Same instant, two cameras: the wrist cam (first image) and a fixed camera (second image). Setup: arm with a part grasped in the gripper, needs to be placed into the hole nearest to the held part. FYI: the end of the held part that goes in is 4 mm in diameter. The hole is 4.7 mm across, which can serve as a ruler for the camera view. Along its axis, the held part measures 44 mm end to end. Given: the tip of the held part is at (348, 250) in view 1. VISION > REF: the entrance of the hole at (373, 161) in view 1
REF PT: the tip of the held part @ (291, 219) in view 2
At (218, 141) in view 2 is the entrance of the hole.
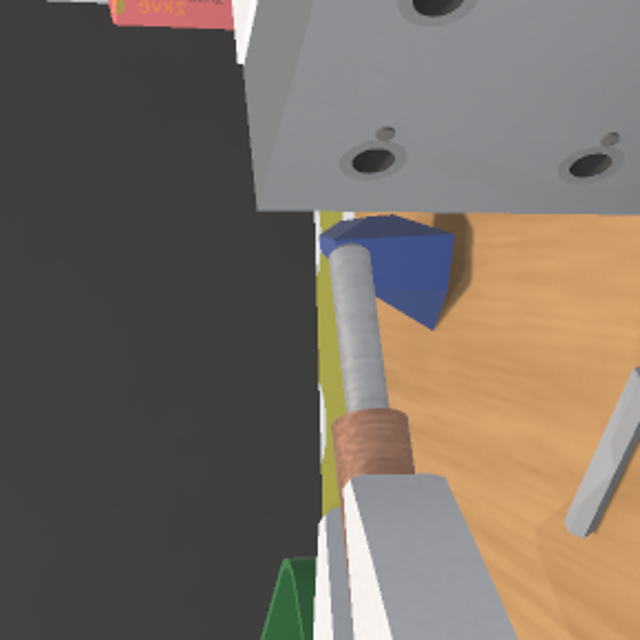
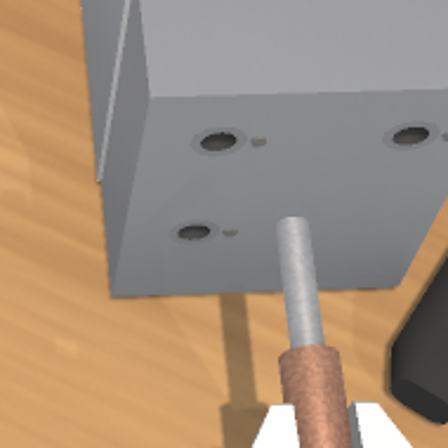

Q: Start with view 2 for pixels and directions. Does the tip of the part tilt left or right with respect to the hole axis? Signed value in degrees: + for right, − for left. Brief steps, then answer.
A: Tip at (291, 219)
20 mm back along its center line: (311, 372)
If it were straight, that would be at (314, 372)
The difference has a component of 3.0 px left
At about 8.8 px/mm, that's 3.0 / 8.8 = 0.3 mm
Its rear end leans asin(0.3 / 20) = 1° that way, so its tip points right
Answer: 1
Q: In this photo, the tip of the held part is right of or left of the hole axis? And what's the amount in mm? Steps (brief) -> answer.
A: Tip at (291, 219), hole at (218, 141)
Gap along the axis ≈ 14.7 mm
Pushed straight in, it lands at (275, 116)
Its miss has a component of 59.9 px right
Scale that way ≈ 8.0 px/mm
Offset = 59.9 / 8.0 = 7.5 mm
Answer: Right, 7.5 mm
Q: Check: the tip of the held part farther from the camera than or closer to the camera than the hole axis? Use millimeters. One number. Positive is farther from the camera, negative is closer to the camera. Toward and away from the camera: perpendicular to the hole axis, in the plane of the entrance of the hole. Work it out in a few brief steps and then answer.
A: View 2: tip at (291, 219), hole at (218, 141)
View 1: tip at (348, 250), hole at (373, 161)
Let g be the gap along the axis, d the offset away from view 2's camera, and s the offset to the right in view 2
s ≈ 7.5 mm
In view 2 it looks 10.5 mm out along the axis: 0.87 g + 0.5 d - 0.01 s = 10.5
In view 1 it looks -3.6 mm across the axis (right is positive): 1.0 d + 0.09 s = -3.6
Solving: g = 14.6 mm, d = -4.3 mm
Answer: -4.3
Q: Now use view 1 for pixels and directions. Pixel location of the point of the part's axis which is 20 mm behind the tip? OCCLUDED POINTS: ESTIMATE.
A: (372, 443)
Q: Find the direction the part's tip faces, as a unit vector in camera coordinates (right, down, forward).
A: [-0.09, -0.93, 0.34]
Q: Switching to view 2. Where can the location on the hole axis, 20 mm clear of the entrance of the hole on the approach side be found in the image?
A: (236, 282)
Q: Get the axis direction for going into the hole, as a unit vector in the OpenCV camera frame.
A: [-0.05, -0.88, 0.47]
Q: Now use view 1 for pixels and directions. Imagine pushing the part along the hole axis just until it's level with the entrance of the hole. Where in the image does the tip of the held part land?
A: (332, 123)
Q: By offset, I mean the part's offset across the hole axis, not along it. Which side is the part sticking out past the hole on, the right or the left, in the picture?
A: left
